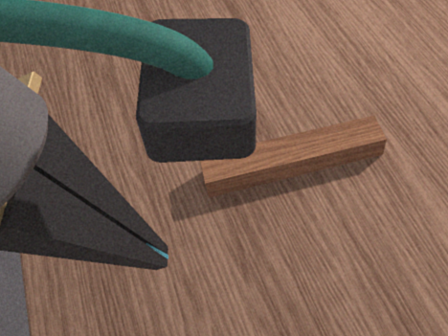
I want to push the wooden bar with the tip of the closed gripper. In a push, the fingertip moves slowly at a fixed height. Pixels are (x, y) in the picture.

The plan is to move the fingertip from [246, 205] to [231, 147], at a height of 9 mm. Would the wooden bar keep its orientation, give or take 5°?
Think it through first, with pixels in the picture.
In the picture, it goes mostly up.
The center of mass is at [294, 155].
The push's line passes left of the center of mass.
Pushing up, left of the center of mass, turns it clockwise.
Answer: No.
